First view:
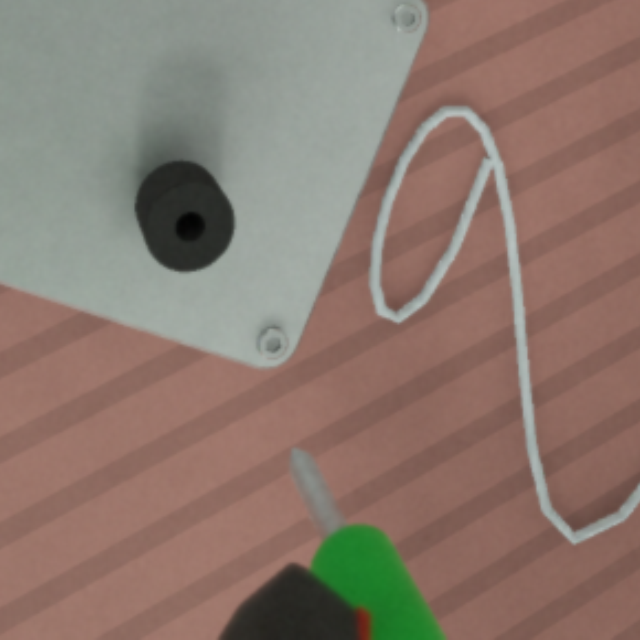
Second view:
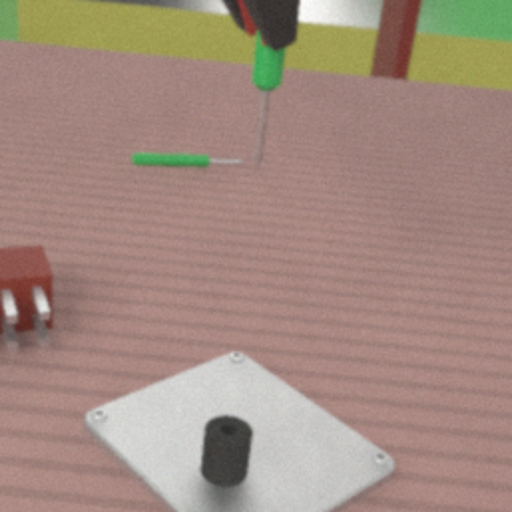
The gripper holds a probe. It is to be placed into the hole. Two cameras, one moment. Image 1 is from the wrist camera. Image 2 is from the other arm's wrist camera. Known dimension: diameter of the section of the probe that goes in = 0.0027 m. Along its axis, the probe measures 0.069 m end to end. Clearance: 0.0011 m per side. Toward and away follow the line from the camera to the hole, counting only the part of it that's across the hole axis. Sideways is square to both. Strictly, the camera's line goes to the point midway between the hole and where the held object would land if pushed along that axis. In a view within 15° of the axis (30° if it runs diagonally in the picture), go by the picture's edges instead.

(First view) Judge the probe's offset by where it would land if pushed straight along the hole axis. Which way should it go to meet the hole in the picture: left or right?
Right
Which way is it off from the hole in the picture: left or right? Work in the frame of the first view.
Left
